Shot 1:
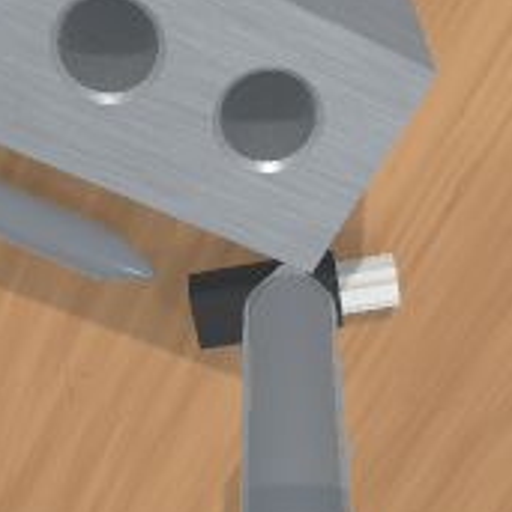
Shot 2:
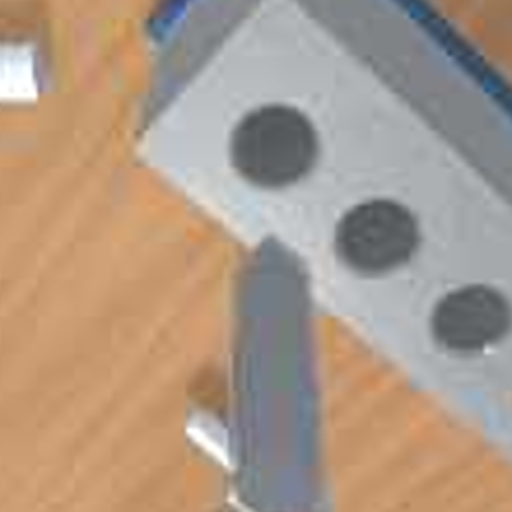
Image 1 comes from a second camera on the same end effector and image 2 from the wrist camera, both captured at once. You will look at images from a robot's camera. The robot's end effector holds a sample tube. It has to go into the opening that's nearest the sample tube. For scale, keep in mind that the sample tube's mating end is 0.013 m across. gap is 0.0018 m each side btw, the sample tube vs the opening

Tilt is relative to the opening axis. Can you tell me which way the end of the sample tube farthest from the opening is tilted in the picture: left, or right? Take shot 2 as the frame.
Right

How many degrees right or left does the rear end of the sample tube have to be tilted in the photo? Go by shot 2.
2° left.

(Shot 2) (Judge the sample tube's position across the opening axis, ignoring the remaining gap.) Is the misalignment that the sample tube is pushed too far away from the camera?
No

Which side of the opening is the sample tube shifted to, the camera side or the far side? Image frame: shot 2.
The camera side, 2.4 mm.

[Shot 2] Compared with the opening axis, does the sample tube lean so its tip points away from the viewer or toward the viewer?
Toward

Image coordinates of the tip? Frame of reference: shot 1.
[288, 272]

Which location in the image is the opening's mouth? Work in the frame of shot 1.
[268, 120]

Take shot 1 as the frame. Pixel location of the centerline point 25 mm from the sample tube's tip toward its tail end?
[291, 368]

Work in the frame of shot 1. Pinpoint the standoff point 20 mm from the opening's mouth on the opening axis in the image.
[274, 177]

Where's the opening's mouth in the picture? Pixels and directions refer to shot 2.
[274, 149]

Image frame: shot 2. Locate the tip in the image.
[269, 244]

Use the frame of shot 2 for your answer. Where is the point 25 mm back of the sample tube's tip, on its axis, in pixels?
[272, 328]

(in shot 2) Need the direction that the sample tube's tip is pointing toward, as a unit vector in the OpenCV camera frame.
[0.04, -0.67, 0.75]

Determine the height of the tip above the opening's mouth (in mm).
44.4

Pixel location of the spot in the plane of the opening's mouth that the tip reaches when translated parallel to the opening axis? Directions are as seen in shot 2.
[274, 138]

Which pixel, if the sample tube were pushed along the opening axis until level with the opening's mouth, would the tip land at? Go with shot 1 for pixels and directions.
[272, 133]

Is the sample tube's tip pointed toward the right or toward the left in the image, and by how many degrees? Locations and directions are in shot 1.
Toward the right, 2°

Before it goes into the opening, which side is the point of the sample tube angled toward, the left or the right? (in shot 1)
It's angled toward the right.
